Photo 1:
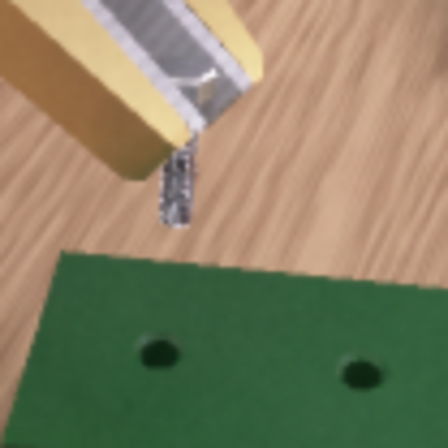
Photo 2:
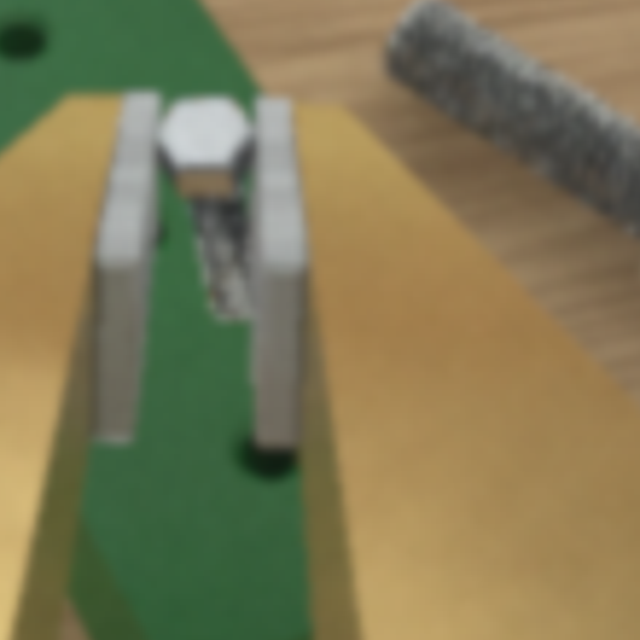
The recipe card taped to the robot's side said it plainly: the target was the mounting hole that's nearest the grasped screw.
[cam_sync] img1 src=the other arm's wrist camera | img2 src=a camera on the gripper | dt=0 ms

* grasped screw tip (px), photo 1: [175, 219]
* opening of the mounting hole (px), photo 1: [159, 349]
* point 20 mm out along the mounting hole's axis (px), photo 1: [157, 229]
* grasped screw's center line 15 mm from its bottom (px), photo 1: [182, 107]
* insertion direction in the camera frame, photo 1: [-0.01, 0.77, 0.64]
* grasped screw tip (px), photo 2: [237, 300]
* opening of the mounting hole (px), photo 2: [271, 448]
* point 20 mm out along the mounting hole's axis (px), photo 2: [283, 297]
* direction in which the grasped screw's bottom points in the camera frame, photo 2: [0.06, 0.63, 0.77]
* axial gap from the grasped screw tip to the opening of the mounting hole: 19.2 mm
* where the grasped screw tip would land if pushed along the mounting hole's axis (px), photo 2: [229, 445]
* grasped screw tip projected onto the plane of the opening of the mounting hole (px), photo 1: [176, 334]
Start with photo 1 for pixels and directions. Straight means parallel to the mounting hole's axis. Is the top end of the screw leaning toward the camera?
No
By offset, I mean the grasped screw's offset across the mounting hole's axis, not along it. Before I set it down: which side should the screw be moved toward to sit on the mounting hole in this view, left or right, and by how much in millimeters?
Left, 2.1 millimeters
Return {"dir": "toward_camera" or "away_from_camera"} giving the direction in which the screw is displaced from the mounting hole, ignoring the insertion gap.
{"dir": "away_from_camera"}
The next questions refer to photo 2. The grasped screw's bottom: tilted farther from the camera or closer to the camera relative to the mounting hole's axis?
farther
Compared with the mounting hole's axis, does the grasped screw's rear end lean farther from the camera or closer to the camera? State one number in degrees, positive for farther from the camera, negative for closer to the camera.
-3
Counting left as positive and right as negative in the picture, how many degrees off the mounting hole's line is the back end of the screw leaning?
8°
